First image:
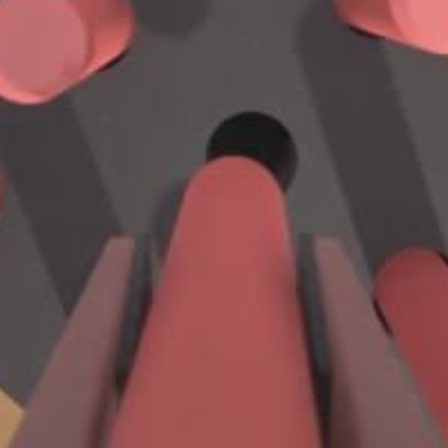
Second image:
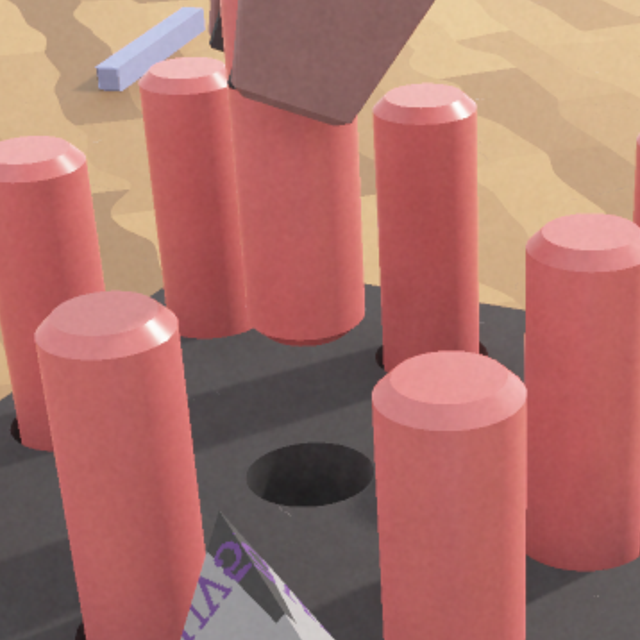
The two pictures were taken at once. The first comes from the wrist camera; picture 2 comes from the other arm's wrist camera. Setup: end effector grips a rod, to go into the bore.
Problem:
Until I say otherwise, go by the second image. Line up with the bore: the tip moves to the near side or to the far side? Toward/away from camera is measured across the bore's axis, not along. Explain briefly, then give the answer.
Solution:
The second image: tip at [306, 325], bore at [310, 473]
The first image: tip at [233, 203], bore at [251, 159]
Let g be the gap along the axis, d the offset away from the second image's camera, and s the offset to the right in the second image
s ≈ 1.0 mm
In the second image it looks 18.7 mm out along the axis: 0.87 g + 0.5 d = 18.7
In the first image it looks -3.7 mm across the axis (right is positive): 0.96 d - 0.29 s = -3.7
Solving: g = 23.5 mm, d = -3.6 mm
So: Far side
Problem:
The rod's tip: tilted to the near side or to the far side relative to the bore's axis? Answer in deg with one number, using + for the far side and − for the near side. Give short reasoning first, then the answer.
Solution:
If it were straight, the rod would be seen about 65° from end-on
It's seen about 63° from end-on
Its tail end leans 65 - 63 = 2° to the near side, so its tip points to the far side
So: +2
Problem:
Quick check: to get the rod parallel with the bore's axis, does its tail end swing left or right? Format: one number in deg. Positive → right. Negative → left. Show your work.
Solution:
Tip at [306, 325]
20 mm back along its center line: [297, 175]
If it were straight, that would be at [295, 173]
The difference has a component of 1.4 px right
At about 8.38 px/mm, that's 1.4 / 8.38 = 0.2 mm
Its tail end leans asin(0.2 / 20) = 1° that way, so its tip points left
So: -1
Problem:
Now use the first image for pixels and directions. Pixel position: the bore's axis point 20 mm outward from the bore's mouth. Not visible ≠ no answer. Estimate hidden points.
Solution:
[256, 192]
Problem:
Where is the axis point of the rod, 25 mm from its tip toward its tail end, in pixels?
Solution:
[228, 277]
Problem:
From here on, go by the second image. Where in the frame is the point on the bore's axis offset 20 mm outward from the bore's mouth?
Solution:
[300, 340]
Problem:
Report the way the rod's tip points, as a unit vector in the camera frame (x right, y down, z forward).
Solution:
[0.01, 0.83, 0.56]
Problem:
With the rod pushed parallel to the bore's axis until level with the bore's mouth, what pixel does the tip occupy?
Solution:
[318, 486]
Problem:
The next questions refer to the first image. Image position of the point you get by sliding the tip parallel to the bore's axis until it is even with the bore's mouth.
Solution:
[232, 161]
